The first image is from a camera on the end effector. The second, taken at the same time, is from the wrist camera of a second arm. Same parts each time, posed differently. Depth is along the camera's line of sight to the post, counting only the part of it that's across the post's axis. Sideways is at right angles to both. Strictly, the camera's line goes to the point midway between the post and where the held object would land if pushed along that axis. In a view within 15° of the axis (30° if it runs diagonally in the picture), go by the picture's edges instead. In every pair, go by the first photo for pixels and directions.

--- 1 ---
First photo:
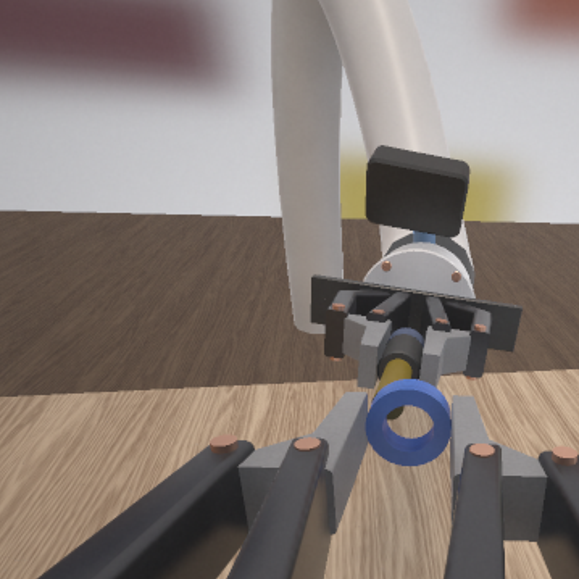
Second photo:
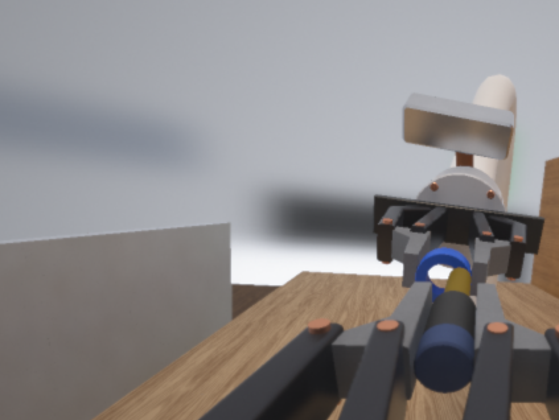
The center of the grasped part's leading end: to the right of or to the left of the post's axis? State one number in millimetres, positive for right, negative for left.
6.6

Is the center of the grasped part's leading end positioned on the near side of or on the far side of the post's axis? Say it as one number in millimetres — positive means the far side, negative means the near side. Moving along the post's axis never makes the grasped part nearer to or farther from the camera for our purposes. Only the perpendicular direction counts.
0.8

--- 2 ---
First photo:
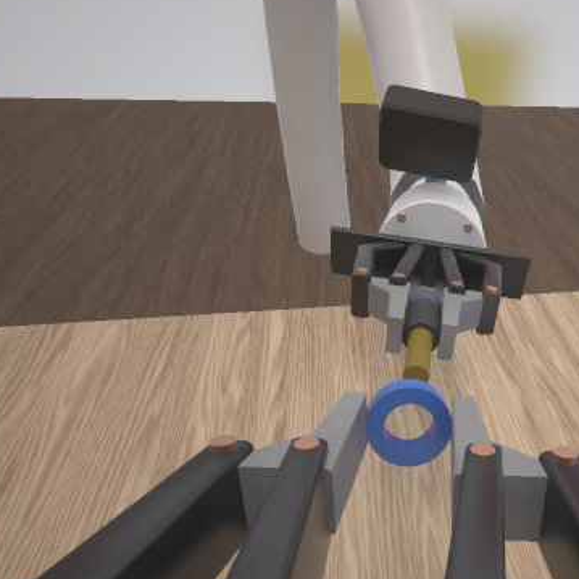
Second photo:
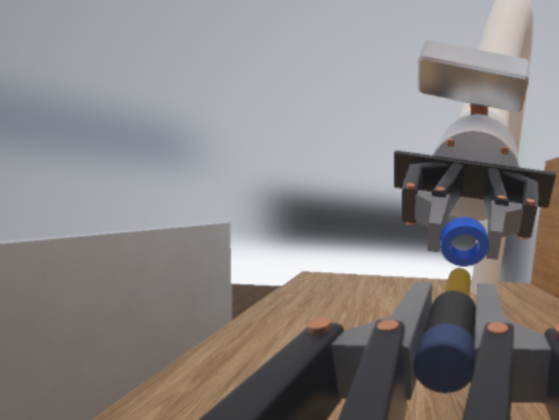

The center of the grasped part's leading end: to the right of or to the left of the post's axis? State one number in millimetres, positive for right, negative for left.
-0.7

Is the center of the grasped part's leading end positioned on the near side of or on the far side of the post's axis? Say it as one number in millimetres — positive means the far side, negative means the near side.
-4.3

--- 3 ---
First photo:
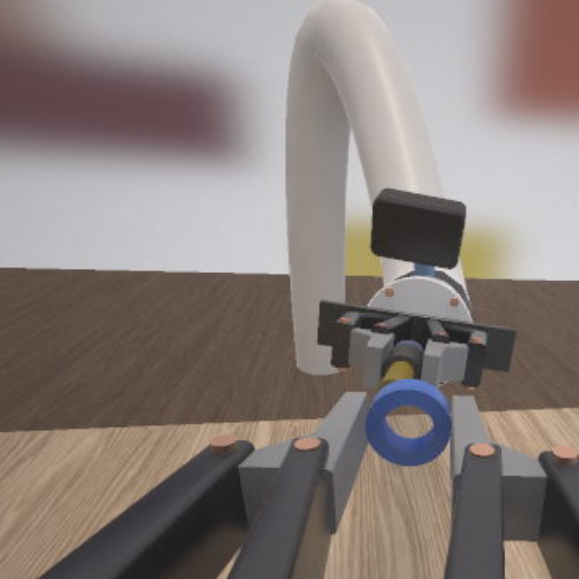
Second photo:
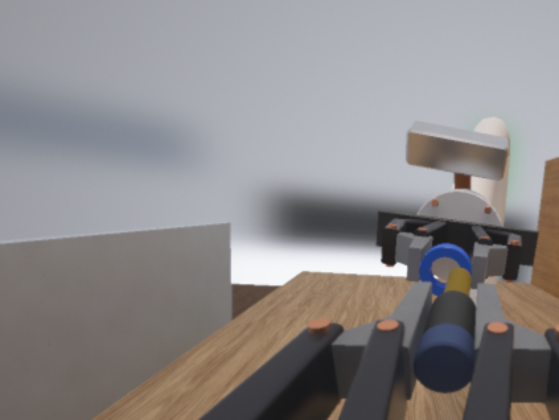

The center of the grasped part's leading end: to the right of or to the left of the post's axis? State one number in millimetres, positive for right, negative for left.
6.9

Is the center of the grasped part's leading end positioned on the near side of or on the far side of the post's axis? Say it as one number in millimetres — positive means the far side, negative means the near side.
0.8

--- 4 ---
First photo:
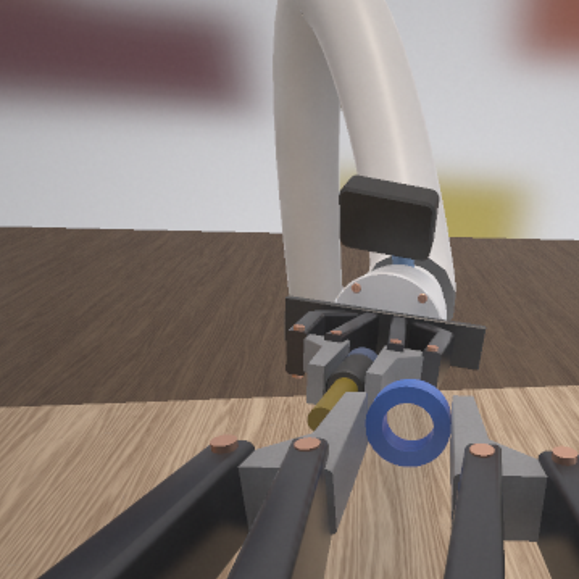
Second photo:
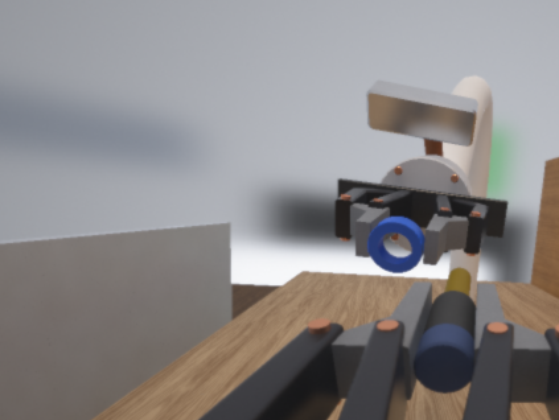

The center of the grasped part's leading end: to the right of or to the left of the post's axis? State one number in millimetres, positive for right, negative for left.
21.3

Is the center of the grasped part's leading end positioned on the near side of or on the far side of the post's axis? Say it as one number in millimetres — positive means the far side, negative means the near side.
-16.9
